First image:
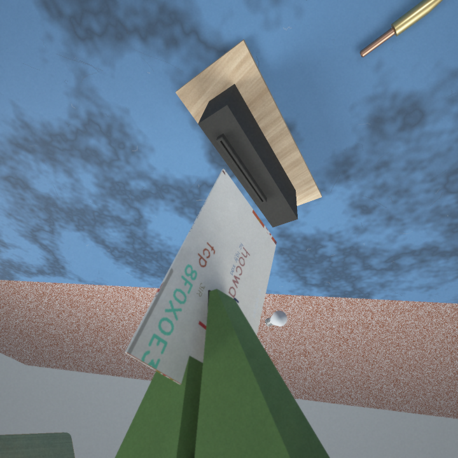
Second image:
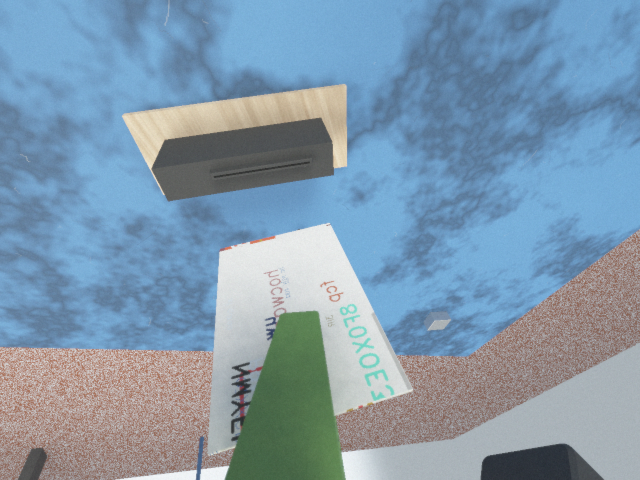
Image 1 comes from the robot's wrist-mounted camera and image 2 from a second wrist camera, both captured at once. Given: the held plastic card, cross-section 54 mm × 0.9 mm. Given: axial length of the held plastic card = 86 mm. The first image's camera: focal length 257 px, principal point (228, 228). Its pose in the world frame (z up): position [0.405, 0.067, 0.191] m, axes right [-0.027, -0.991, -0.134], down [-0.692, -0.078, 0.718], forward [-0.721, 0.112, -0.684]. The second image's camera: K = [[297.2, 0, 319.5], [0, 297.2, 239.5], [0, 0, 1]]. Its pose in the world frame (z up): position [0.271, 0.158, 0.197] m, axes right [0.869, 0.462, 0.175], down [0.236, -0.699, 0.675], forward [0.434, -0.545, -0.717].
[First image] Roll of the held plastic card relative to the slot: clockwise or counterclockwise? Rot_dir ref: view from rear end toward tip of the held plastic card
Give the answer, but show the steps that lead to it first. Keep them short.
Across its tip, its midline runs from (224, 170) to (274, 240)
Matched to the slot, that would run from (225, 170) to (273, 240)
So it's rolled about 2° counterclockwise
So: Counterclockwise

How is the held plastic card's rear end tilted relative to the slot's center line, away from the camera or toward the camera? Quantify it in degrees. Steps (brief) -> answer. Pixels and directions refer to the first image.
If it were straight, the held plastic card would be seen about 42° from end-on
It's seen about 43° from end-on
Its rear end leans 43 - 42 = 1° away from the camera, so its tip points toward the camera
So: 1° away

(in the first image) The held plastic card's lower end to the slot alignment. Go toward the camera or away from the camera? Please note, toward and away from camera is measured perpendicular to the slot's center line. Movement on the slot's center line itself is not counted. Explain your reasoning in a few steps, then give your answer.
The first image: tip at (252, 208), slot at (243, 174)
The second image: tip at (276, 236), slot at (262, 169)
Let g be the gap along the axis, d the offset away from the first image's camera, and s the offset to the right in the first image
s ≈ 7.8 mm
In the first image it looks 17.1 mm out along the axis: 0.57 g + 0.82 d - 0.03 s = 17.1
In the second image it looks 31.5 mm out along the axis: 0.49 g - 0.42 d + 0.76 s = 31.5
Solving: g = 44.1 mm, d = -9.5 mm
So: Away

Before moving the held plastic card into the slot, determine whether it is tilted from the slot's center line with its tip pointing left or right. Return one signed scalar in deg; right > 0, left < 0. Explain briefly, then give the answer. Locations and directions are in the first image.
Tip at (252, 208)
50 mm back along its center line: (224, 290)
If it were straight, that would be at (243, 293)
The difference has a component of 18.5 px left
At about 2.52 px/mm, that's 18.5 / 2.52 = 7.3 mm
Its rear end leans asin(7.3 / 50) = 8° that way, so its tip points right
So: +8
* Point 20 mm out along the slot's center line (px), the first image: (240, 192)
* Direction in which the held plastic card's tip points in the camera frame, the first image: [0.28, -0.71, 0.65]
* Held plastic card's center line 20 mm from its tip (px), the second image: (281, 261)
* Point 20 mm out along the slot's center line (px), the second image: (263, 189)
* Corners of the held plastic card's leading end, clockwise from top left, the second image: (222, 247), (326, 223), (326, 224), (223, 249)
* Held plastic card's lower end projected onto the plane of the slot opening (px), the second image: (270, 186)
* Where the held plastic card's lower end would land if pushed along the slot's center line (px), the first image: (257, 163)
